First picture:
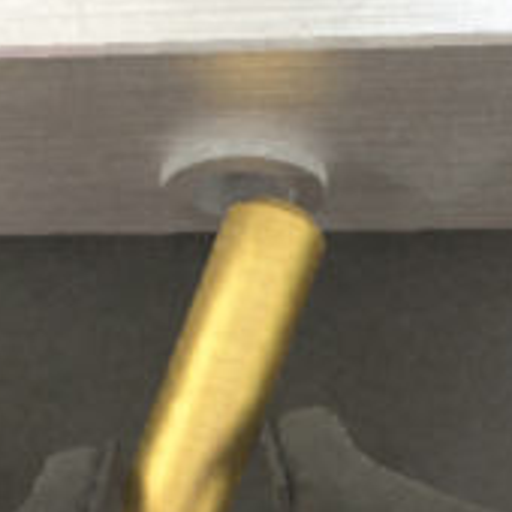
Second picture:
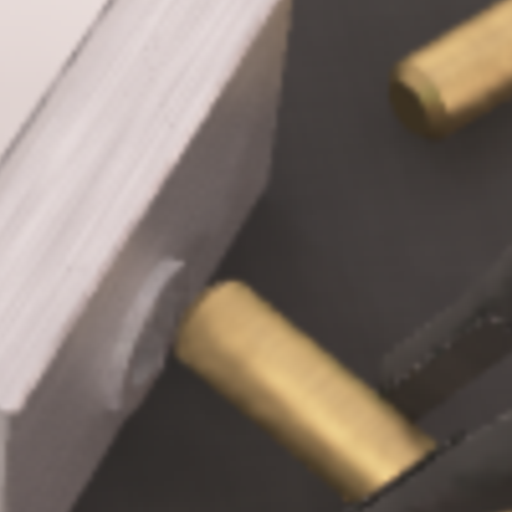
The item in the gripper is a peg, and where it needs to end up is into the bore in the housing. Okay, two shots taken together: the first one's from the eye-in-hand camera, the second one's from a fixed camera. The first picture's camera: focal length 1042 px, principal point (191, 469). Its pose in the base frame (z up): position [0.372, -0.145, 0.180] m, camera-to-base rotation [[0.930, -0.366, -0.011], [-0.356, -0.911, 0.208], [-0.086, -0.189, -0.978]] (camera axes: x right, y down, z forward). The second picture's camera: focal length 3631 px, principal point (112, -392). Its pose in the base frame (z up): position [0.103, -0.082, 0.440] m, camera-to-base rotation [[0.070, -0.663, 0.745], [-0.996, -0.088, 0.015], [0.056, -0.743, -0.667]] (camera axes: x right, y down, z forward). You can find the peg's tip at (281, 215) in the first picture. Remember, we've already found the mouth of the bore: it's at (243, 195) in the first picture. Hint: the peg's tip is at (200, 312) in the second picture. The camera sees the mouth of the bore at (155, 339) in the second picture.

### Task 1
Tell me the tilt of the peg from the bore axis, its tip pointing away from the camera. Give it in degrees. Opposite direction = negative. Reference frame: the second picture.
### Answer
11

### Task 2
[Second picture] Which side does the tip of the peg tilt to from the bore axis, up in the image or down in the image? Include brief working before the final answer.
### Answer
Tip at (200, 312)
30 mm back along its center line: (373, 456)
If it were straight, that would be at (414, 405)
The difference has a component of 63.4 px down in the image
At about 8.1 px/mm, that's 63.4 / 8.1 = 7.8 mm
Its back end leans asin(7.8 / 30) = 15° that way, so its tip points up in the image
Answer: Up
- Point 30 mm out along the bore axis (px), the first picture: (239, 430)
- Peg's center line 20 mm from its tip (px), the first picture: (225, 366)
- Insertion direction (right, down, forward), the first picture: [0.02, -0.98, 0.19]
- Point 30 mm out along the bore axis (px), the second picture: (368, 433)
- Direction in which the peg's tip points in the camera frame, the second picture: [-0.71, -0.50, 0.50]
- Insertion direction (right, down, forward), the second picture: [-0.89, -0.33, 0.30]
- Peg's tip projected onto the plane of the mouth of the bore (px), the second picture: (172, 300)
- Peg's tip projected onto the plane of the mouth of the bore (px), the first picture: (281, 184)

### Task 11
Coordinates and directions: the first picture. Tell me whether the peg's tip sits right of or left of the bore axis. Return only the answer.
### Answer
Right

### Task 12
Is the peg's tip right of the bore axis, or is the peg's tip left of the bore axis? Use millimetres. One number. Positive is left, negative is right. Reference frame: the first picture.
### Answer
-4.7

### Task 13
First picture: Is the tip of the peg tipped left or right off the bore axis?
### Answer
Right

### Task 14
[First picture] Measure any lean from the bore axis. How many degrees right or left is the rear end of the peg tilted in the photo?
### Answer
19° left.

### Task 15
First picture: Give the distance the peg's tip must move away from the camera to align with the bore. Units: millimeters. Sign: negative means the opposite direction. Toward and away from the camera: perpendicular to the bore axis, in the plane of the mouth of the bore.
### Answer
2.9

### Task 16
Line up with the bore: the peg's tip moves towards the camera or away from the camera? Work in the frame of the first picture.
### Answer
Away

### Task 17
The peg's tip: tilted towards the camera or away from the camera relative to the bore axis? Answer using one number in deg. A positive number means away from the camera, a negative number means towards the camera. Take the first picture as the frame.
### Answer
-1

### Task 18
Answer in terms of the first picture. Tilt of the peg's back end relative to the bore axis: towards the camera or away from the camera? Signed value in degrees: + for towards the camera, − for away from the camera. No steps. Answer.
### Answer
-1
